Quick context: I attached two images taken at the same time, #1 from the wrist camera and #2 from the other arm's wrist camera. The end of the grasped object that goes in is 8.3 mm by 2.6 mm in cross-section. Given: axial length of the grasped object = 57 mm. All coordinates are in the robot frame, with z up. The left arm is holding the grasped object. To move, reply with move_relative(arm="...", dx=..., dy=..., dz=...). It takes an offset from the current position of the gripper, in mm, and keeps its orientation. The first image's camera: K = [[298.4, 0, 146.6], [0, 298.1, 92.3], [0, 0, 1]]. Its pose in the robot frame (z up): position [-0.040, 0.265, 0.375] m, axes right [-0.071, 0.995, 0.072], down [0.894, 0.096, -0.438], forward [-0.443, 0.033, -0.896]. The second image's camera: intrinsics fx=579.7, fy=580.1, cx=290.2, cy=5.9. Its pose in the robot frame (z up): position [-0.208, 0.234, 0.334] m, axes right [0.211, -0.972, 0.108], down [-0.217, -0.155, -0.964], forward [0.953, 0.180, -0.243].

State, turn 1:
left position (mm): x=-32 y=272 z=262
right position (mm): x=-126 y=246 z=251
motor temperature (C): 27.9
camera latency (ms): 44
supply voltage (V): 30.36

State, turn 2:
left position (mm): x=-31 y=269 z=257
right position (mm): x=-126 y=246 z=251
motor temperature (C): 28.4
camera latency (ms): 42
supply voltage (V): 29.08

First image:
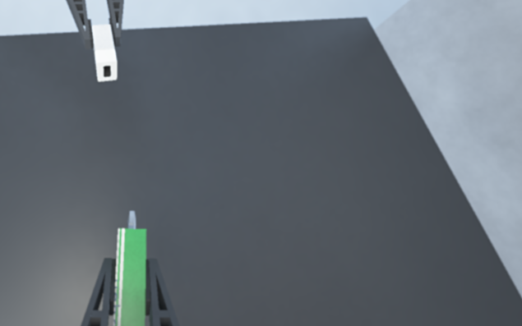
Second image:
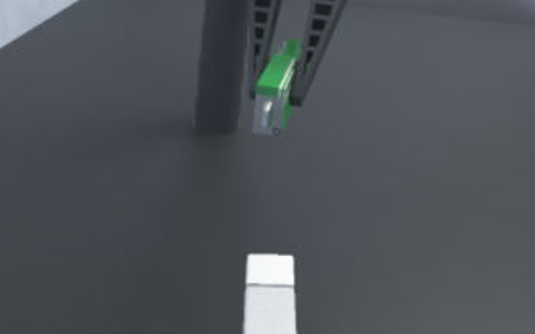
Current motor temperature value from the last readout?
28.4 C
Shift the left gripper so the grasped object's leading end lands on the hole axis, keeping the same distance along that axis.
move_relative(arm="left", dx=0, dy=-1, dz=1)
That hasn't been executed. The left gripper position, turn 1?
x=-32 y=272 z=262
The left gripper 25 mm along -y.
move_relative(arm="left", dx=0, dy=-25, dz=0)
